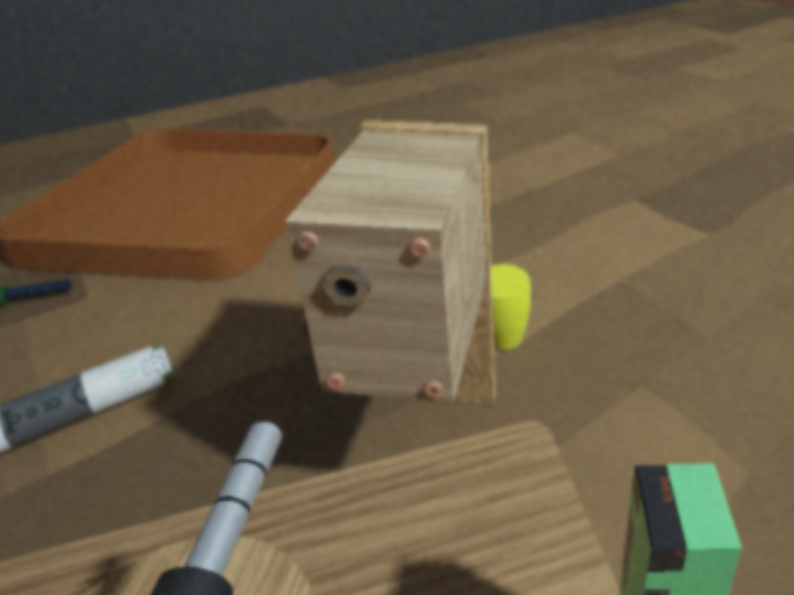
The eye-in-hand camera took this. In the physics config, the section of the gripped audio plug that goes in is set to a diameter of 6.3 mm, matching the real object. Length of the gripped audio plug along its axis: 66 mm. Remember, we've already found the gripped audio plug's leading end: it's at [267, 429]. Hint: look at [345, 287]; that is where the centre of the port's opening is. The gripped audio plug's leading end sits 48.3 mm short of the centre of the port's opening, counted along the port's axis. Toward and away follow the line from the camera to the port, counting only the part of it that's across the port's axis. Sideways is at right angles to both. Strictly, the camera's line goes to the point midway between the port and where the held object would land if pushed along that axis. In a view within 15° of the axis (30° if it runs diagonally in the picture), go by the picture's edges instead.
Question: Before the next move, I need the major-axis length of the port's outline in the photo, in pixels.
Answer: 25 px
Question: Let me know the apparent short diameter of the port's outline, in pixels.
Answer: 18 px
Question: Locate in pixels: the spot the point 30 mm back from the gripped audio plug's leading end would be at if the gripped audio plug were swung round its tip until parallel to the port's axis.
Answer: [176, 585]
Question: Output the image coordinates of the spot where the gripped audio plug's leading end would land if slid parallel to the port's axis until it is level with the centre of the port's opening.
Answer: [352, 283]
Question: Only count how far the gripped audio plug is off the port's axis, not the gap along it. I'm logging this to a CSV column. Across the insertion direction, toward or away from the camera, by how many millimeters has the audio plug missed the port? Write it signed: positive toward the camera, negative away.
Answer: 3
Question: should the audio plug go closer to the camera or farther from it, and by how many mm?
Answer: farther from the camera, 3 mm
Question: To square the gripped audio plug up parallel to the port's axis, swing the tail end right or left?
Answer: left
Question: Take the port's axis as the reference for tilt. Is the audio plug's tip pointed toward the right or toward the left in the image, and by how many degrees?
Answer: Toward the left, 5°
